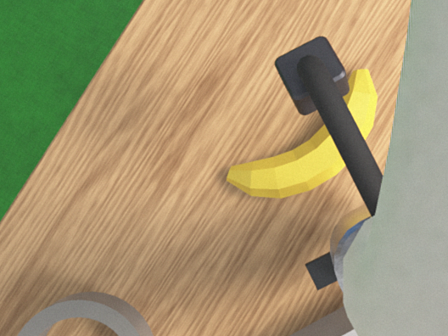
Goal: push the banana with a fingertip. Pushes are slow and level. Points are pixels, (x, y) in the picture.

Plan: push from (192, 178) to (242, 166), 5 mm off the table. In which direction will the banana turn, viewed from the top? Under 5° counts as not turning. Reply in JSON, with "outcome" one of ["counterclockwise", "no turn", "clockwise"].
{"outcome": "no turn"}
